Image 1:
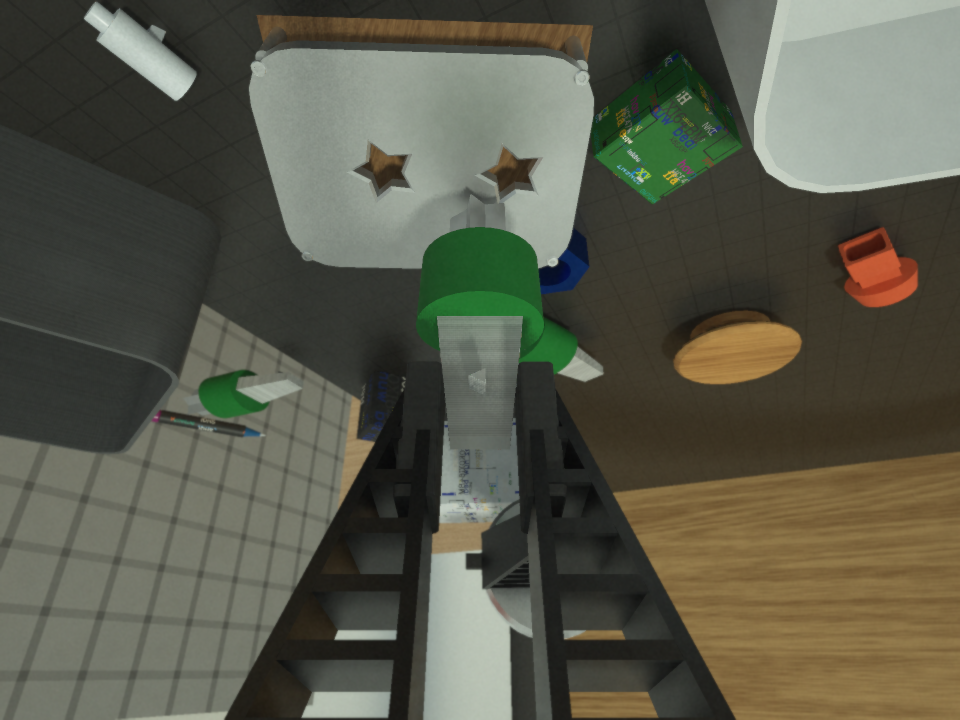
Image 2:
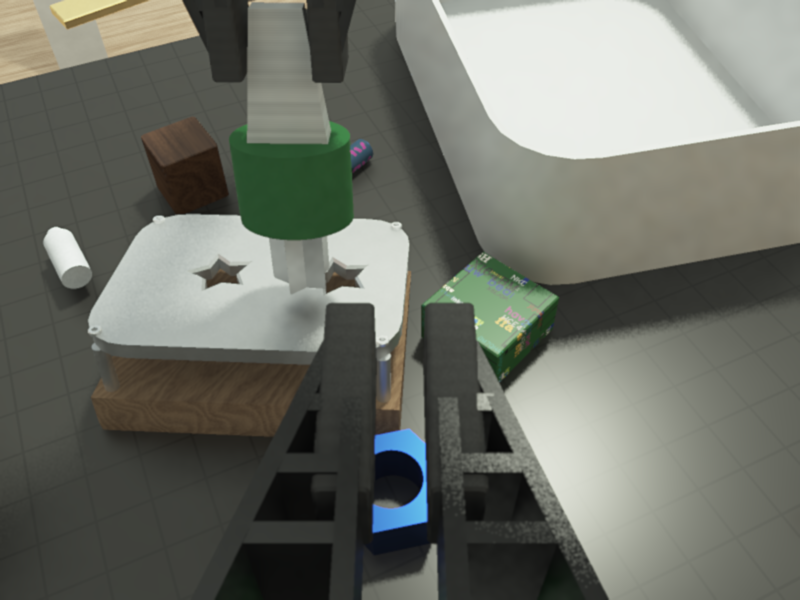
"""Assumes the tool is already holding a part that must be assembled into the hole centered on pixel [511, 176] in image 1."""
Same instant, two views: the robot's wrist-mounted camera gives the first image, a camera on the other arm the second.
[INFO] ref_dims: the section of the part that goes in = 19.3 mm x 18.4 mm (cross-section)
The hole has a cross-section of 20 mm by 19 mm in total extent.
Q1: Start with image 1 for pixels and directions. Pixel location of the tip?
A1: [480, 217]

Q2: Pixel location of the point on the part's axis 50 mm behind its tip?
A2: [480, 321]

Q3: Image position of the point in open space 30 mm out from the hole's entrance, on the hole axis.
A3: [514, 230]

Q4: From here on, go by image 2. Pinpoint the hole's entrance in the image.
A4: [338, 275]

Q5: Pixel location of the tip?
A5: [303, 278]

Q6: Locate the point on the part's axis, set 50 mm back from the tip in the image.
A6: [290, 143]

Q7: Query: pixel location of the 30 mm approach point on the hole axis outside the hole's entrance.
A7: [334, 202]

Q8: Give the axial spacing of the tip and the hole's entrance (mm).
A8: 6.8 mm

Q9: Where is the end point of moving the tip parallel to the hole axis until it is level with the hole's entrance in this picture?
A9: [305, 294]

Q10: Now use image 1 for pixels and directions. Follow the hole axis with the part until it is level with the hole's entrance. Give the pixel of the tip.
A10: [480, 205]

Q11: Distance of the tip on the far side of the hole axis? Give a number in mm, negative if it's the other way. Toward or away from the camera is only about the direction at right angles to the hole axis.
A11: 10.9

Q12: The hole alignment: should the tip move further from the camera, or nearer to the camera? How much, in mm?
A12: nearer, 10.9 mm

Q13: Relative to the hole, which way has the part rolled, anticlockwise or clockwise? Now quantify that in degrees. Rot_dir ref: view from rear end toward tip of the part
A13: anticlockwise, 2°
